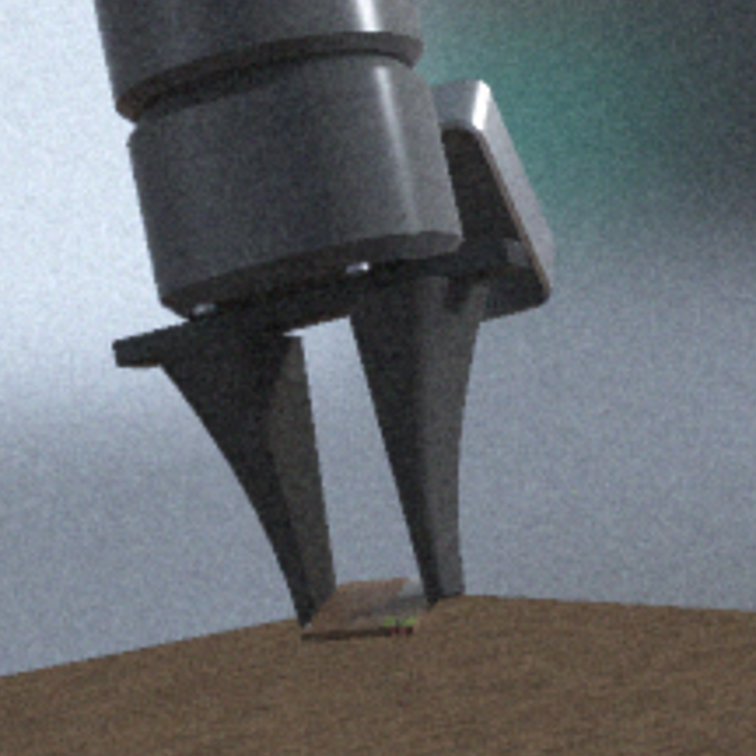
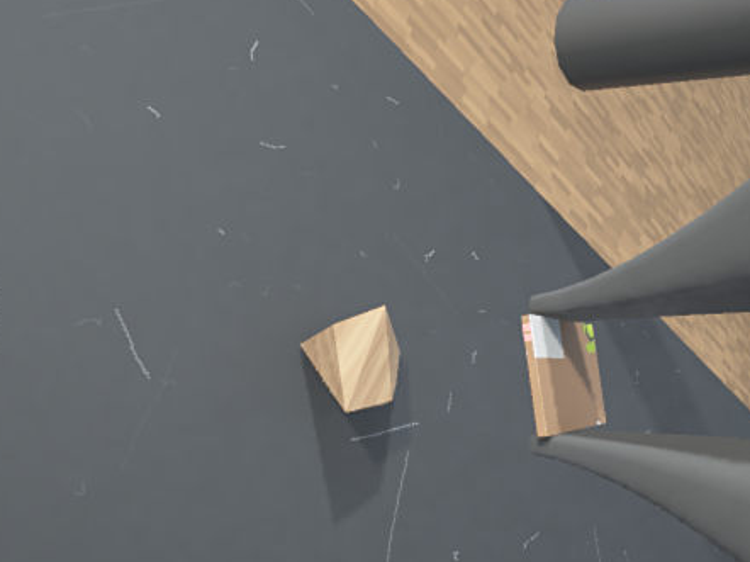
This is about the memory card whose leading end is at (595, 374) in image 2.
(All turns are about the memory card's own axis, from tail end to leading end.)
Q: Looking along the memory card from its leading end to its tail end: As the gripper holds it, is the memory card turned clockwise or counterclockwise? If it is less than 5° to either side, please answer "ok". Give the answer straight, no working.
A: clockwise

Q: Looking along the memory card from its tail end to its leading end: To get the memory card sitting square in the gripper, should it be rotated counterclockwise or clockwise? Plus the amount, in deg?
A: clockwise, 8°

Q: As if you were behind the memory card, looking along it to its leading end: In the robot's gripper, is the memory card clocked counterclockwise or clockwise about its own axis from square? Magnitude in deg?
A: counterclockwise, 8°

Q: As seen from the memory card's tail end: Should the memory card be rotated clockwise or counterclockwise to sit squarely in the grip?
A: clockwise
